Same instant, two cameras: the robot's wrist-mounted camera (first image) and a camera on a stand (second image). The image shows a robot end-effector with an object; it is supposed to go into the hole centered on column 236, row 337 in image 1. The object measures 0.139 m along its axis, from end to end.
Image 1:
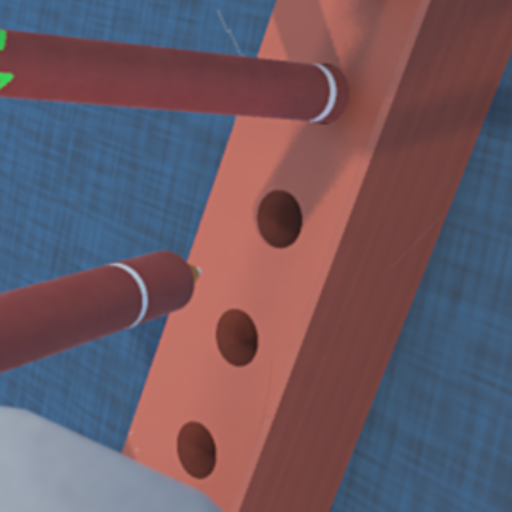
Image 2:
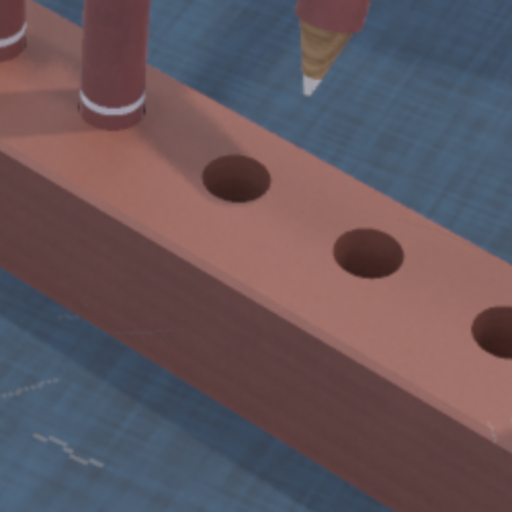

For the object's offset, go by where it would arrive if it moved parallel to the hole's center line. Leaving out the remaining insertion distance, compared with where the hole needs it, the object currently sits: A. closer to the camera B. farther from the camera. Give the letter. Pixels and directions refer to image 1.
A

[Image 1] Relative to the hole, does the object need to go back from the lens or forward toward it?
Back from the lens, 10.6 mm.

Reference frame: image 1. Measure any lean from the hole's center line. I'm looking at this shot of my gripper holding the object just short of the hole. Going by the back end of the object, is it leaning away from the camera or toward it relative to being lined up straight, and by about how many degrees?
Toward the camera, 19°

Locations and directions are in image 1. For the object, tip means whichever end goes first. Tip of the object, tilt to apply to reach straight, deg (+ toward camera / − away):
19°

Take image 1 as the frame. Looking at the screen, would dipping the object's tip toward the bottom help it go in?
Yes

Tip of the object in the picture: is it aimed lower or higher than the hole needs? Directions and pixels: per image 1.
higher

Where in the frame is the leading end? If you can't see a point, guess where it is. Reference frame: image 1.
[198, 271]

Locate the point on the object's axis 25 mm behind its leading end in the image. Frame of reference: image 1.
[121, 294]

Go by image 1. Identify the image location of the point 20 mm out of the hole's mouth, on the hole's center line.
[148, 341]

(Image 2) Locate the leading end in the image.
[307, 93]

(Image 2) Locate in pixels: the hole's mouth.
[368, 253]

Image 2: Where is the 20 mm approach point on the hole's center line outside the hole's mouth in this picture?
[385, 146]

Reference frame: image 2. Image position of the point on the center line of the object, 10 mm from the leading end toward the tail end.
[326, 26]

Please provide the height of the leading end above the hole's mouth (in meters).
0.0182

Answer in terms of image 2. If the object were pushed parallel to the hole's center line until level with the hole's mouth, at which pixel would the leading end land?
[295, 190]

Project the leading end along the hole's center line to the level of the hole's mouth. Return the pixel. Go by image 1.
[279, 270]

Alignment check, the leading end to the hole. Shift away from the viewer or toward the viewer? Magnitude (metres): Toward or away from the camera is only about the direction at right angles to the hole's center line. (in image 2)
0.0103 m toward

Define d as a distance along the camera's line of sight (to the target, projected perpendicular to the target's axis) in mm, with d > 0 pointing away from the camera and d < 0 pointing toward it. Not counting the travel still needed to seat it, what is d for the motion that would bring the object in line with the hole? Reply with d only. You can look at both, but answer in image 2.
-10.3
